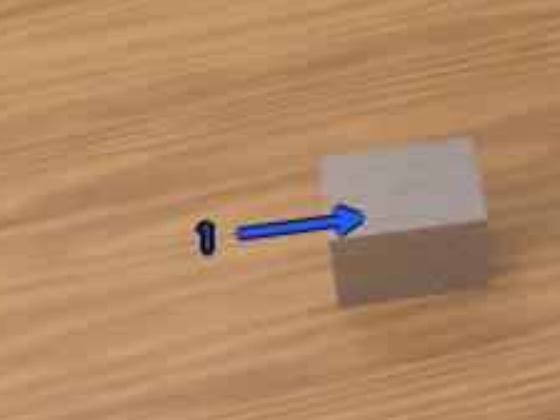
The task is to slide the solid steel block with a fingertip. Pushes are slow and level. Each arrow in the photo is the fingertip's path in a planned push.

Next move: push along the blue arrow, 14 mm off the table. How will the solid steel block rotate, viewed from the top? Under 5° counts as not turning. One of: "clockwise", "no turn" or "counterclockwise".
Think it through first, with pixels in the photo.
The push goes from (239, 233) to (358, 218).
In the photo, it goes mostly right.
The center of mass is at (405, 222). Projected to the push's height, it's at (404, 212).
The push's line passes through the center of mass.
Pushing right, through the center of mass, slides it with almost no turn.
Answer: no turn
